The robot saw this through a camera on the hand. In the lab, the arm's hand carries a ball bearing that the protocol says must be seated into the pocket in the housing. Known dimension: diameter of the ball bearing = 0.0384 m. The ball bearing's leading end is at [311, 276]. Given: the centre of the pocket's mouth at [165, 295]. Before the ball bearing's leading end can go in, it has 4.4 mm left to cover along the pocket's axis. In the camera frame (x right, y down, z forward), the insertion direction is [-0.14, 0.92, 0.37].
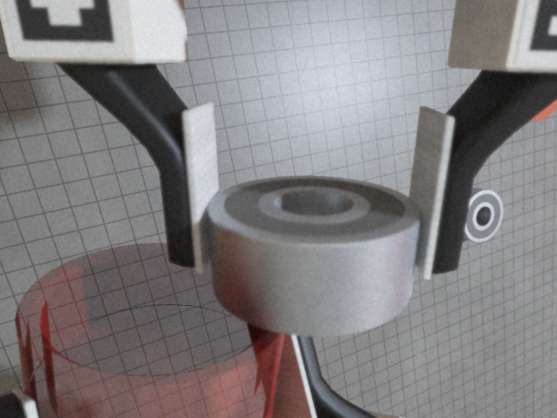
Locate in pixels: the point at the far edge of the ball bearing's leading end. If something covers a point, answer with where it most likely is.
[303, 238]

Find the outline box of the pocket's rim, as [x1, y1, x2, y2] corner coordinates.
[40, 248, 271, 369]

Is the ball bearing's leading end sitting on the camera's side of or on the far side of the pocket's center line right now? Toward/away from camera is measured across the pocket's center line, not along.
far side

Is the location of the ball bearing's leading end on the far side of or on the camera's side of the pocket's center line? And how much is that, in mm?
far side, 4.0 mm

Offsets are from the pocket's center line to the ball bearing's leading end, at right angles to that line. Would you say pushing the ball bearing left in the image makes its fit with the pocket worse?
No

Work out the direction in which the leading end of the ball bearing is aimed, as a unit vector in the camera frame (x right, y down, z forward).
[-0.02, 0.93, 0.37]

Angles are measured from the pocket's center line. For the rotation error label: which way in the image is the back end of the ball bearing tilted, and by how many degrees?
Left, 7°

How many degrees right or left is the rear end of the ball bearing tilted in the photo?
7° left.

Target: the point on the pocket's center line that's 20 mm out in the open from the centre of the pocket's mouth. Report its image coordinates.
[167, 192]

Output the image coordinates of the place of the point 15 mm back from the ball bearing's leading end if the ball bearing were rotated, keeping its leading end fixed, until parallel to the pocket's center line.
[324, 205]

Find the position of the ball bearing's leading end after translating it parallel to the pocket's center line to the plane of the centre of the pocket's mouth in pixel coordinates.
[308, 295]

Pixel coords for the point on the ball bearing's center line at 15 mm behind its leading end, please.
[313, 204]

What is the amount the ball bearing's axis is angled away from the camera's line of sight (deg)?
61 degrees
